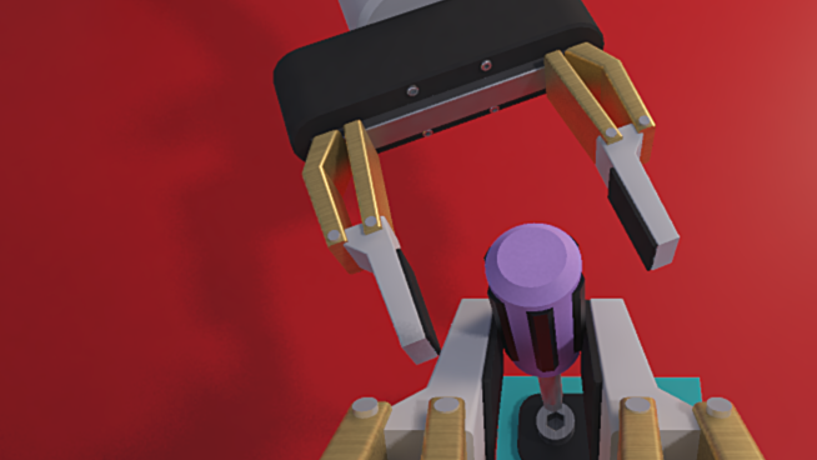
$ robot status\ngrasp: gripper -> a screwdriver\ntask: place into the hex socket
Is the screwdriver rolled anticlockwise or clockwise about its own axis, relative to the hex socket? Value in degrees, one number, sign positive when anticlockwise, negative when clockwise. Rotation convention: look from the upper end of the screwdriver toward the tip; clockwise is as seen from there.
1.3

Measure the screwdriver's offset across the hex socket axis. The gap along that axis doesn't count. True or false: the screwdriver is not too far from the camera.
True

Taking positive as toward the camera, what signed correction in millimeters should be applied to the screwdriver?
-1.4 mm

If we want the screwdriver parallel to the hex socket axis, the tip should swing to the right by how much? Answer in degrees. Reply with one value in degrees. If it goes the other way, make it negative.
-0.9

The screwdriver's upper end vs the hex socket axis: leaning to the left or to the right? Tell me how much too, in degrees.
0.9 degrees left

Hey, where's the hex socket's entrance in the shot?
[555, 420]

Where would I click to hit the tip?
[553, 403]

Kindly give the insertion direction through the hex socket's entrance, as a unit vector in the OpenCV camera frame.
[0.05, 0.49, 0.87]

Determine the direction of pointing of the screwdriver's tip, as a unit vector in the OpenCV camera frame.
[0.06, 0.48, 0.87]

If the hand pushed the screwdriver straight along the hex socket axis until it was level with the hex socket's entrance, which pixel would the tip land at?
[555, 424]
